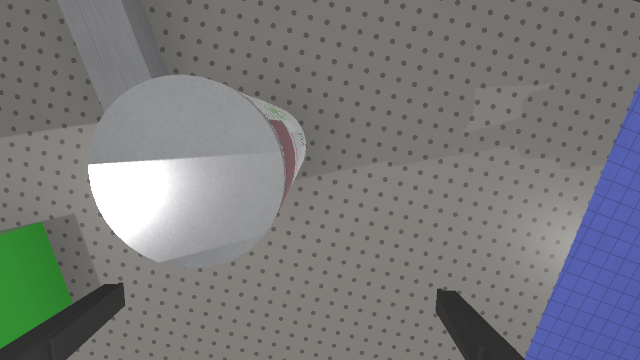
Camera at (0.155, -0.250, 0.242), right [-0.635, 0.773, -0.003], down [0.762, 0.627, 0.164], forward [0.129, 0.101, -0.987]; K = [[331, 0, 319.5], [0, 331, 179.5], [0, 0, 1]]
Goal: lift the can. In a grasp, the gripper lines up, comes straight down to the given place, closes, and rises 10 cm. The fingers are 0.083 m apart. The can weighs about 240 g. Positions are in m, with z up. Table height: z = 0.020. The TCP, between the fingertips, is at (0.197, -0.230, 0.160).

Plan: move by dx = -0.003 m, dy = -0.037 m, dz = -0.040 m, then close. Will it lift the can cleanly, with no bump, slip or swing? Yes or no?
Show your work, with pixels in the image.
Open fingertips: (110, 174) and (332, 178)
Their height above the table: 0.100 m
Way in: clear.
The fingers overlap it by 0.034 m from their tips.
Width at the pads: 0.052 m
Once gripped, the pads press on it about 5° from head-on.
Weight: about 240 g
Center of mass: (243, 154), 0.005 m horizontally from the middle of where it's gripped
The pads can hold that.
Answer: Yes
